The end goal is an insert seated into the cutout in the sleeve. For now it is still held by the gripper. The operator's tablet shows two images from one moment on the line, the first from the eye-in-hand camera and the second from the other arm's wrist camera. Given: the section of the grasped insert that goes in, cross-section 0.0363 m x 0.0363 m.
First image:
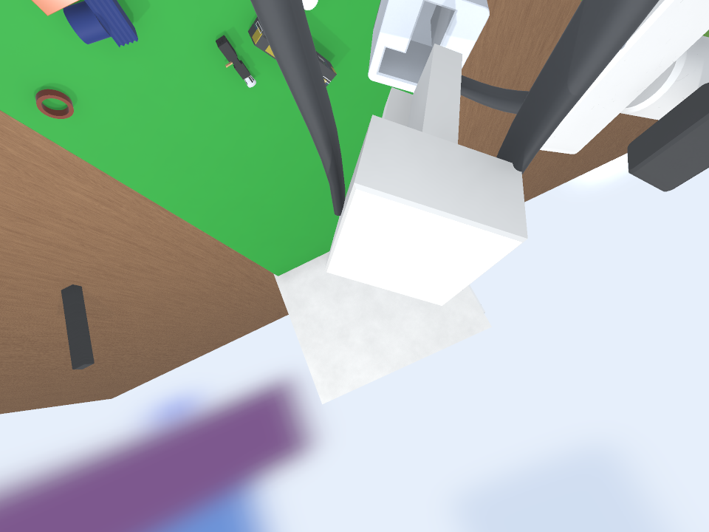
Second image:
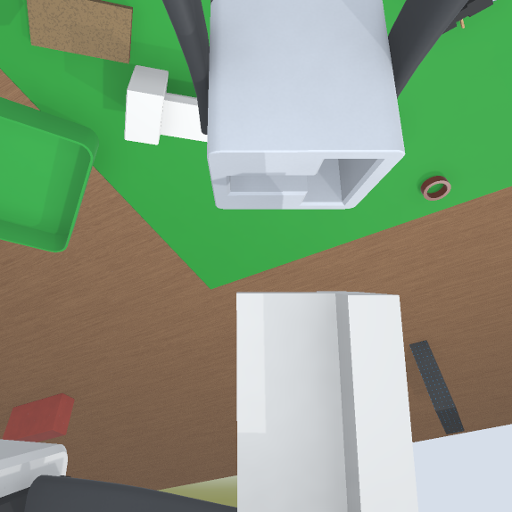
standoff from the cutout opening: 31.8 mm

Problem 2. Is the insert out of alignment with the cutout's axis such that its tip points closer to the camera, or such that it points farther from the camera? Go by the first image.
farther

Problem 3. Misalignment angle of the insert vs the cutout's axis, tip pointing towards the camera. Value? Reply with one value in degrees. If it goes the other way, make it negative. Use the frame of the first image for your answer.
-2.6
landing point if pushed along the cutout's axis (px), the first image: (429, 51)
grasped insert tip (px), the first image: (430, 86)
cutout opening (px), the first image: (423, 48)
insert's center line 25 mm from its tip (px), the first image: (426, 118)
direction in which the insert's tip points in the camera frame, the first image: [0.20, -0.84, 0.50]
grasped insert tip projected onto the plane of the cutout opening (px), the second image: (298, 181)

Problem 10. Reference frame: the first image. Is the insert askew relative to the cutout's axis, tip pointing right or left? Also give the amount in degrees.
5.6 deg right

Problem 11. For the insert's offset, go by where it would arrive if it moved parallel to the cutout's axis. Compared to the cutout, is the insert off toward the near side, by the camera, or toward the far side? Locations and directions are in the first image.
Toward the far side, 2.4 mm.

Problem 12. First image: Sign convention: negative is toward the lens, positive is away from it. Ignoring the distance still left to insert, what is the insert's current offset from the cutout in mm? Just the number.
2.4
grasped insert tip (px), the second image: (304, 292)
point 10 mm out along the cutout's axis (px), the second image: (295, 218)
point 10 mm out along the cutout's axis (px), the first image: (423, 58)
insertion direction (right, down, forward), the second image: [0.01, -0.95, 0.32]
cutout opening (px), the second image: (293, 186)
